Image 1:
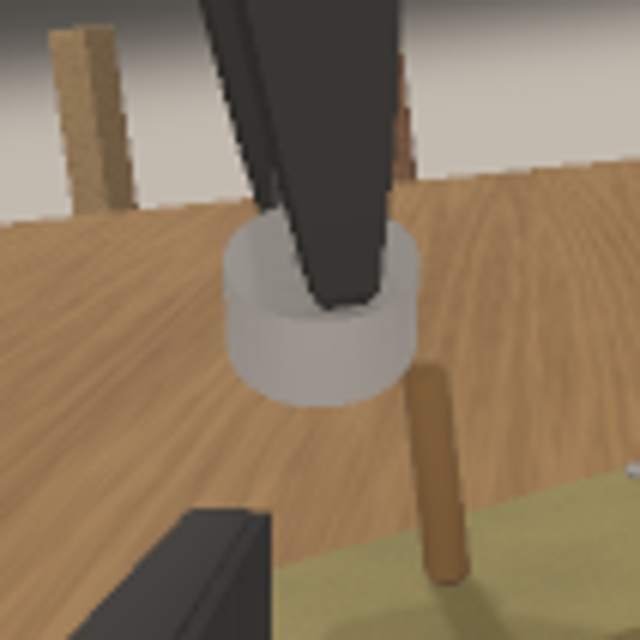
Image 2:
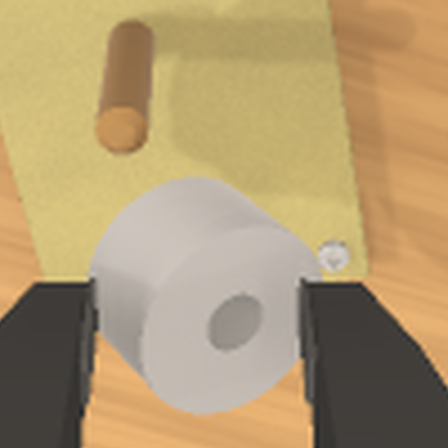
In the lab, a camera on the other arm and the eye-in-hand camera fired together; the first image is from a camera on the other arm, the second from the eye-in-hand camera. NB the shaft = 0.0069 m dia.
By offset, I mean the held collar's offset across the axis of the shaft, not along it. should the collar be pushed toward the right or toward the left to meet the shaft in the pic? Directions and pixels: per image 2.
toward the left
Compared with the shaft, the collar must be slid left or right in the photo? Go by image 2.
Left
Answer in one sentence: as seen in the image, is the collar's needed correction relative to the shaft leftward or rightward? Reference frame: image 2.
Its needed correction is leftward.
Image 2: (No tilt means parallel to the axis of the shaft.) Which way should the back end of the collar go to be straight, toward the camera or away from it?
Away from the camera, by 4°.
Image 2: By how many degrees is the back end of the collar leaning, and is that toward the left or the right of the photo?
29°, toward the right.
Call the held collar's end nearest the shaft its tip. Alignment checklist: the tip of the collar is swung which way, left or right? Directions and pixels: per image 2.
left
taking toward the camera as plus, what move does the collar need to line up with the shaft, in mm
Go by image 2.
+14.7 mm
